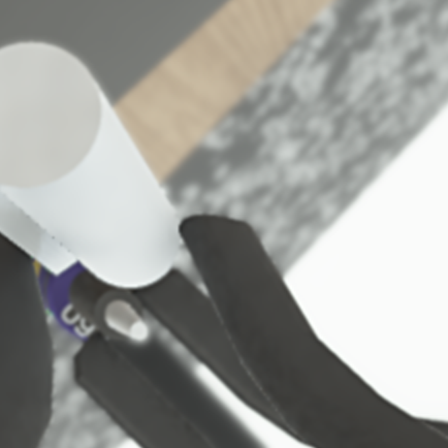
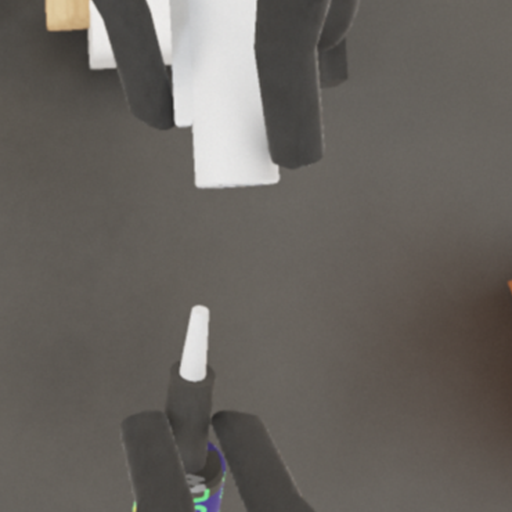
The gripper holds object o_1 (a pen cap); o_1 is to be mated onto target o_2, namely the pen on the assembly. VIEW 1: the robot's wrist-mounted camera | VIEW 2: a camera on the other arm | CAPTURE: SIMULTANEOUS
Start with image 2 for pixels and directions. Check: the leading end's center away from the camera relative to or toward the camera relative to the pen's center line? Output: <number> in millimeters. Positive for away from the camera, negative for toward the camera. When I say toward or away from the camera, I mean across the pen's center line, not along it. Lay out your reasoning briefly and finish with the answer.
Image 2: leading end at [237, 185], pen at [200, 310]
Image 1: leading end at [127, 233], pen at [139, 331]
Let g be the gap along the axis, d the offset away from image 2's camera, and s the offset to the right in image 2
s ≈ 2.5 mm
In image 2 it looks 17.1 mm out along the axis: 0.84 g + 0.54 d - 0.01 s = 17.1
In image 1 it looks -6.3 mm out along the axis: 0.29 g - 0.89 d + 0.36 s = -6.3
Solving: g = 12.6 mm, d = 12.2 mm
Answer: 12.2
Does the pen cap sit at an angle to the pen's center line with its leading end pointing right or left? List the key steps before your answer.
Leading end at [237, 185]
20 mm back along its center line: [229, 33]
If it were straight, that would be at [258, 33]
The difference has a component of 29.0 px left
At about 8.2 px/mm, that's 29.0 / 8.2 = 3.5 mm
Its tail end leans asin(3.5 / 20) = 10° that way, so its leading end points right
Answer: right
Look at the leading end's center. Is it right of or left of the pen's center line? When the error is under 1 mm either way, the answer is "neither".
right
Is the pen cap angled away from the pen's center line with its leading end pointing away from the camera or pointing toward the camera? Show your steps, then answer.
If it were straight, the pen cap would be seen about 66° from end-on
It's seen about 92° from end-on
Its tail end leans 92 - 66 = 26° away from the camera, so its leading end points toward the camera
Answer: toward
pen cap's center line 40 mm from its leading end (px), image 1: [32, 121]
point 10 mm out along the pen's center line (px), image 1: [163, 351]
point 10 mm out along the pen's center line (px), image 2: [209, 241]
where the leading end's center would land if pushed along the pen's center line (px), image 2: [225, 266]
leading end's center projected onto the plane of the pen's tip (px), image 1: [101, 221]
